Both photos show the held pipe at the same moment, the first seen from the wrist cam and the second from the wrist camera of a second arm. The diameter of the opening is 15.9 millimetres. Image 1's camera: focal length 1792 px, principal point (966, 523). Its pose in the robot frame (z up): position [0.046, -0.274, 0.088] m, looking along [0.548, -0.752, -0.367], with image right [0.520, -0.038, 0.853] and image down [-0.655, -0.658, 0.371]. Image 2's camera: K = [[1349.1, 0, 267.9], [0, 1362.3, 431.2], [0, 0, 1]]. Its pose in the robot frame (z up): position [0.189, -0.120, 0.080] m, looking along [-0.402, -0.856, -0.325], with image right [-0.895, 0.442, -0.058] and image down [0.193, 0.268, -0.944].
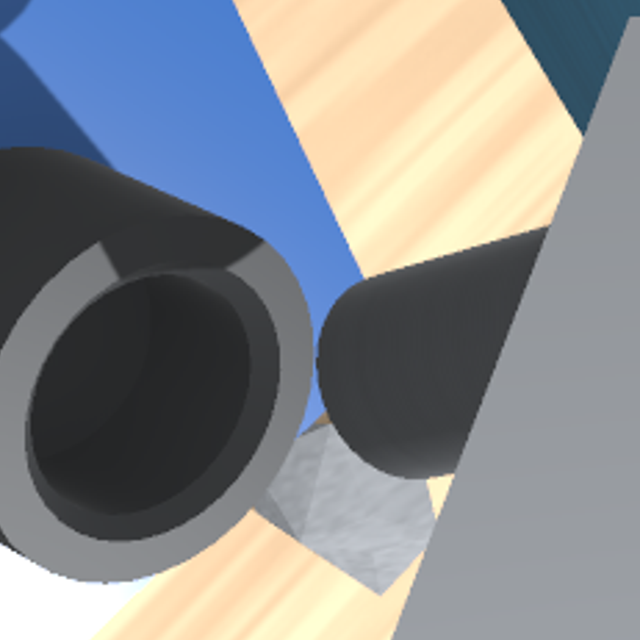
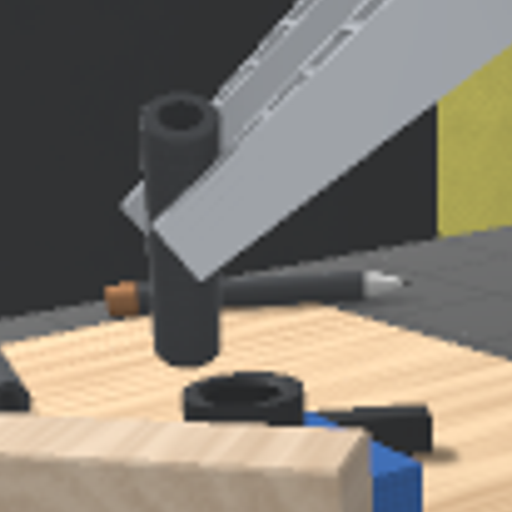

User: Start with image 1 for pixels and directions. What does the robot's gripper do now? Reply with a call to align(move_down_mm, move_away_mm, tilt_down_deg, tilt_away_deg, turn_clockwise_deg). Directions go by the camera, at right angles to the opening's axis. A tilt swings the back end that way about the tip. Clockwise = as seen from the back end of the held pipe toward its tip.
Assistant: align(8.2, -6.2, 22, 21, 0)
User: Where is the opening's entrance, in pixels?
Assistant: (161, 403)
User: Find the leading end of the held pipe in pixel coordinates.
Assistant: (408, 376)
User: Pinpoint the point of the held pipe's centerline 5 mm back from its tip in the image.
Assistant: (458, 364)
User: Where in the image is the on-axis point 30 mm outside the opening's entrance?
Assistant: (529, 589)
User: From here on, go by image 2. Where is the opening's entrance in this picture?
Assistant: (242, 389)
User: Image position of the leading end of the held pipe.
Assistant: (187, 343)
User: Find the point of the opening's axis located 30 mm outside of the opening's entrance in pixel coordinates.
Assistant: (232, 237)
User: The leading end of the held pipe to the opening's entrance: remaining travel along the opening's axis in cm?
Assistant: 1.1 cm
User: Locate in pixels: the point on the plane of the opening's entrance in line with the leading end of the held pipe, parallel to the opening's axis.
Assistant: (192, 397)
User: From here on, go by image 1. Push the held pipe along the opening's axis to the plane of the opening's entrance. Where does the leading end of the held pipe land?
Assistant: (288, 321)
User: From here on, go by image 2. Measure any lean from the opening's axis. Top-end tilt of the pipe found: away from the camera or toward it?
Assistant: The top end is tilted 30° toward the camera.
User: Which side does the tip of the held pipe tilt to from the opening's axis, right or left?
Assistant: Left
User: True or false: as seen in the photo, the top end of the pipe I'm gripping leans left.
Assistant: False
